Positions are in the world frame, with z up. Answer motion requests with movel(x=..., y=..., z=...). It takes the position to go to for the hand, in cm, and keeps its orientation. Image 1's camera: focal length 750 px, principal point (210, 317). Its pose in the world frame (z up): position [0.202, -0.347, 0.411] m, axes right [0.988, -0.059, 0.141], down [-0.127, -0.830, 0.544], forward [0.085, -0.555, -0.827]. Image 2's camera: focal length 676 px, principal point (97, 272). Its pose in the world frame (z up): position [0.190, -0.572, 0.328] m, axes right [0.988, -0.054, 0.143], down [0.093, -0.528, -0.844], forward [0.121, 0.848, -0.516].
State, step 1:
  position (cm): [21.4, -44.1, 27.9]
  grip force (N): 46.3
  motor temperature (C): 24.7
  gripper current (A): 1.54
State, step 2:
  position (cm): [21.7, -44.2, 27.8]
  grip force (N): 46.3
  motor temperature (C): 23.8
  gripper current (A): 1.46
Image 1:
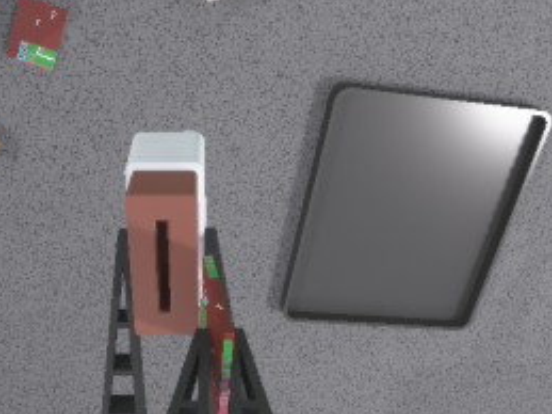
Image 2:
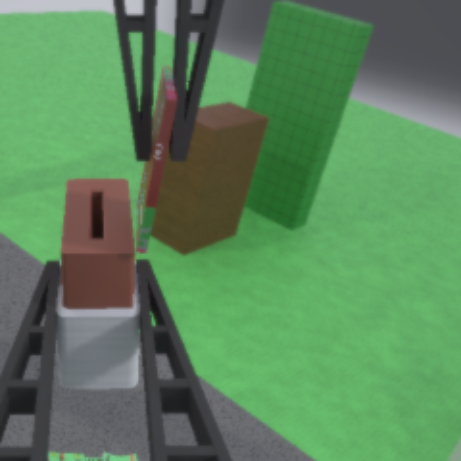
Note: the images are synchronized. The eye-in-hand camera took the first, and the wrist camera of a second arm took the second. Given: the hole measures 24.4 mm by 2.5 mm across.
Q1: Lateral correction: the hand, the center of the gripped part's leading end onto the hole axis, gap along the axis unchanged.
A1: movel(x=20.8, y=-43.3, z=27.7)

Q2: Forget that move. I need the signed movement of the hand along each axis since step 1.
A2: [0.3, -0.1, -0.1]

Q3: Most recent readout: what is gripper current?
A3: 1.46 A

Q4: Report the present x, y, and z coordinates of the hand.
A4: [21.7, -44.2, 27.8]
